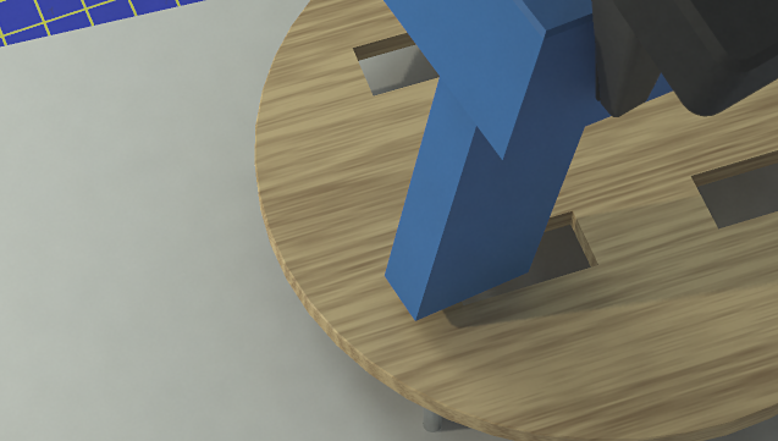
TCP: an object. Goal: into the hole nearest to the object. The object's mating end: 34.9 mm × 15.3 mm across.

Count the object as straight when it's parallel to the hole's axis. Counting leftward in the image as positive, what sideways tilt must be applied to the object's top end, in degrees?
8°
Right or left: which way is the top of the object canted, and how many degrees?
Right, 8 degrees
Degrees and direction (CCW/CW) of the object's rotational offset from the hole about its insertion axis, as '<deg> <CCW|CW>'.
12 CCW
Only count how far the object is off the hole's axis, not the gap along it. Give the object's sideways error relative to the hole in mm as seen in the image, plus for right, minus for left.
-16 mm
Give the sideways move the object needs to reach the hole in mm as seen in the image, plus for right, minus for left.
+16 mm
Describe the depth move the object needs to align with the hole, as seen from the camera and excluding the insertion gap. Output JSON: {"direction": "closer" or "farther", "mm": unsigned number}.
{"direction": "farther", "mm": 9}
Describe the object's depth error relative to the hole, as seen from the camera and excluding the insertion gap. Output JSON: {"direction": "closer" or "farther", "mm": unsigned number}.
{"direction": "closer", "mm": 9}
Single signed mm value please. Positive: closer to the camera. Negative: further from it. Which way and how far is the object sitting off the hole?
9
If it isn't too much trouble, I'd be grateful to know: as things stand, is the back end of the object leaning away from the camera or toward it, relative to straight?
Away
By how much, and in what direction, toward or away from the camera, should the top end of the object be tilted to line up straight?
4° toward the camera
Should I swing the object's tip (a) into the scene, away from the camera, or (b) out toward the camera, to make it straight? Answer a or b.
a
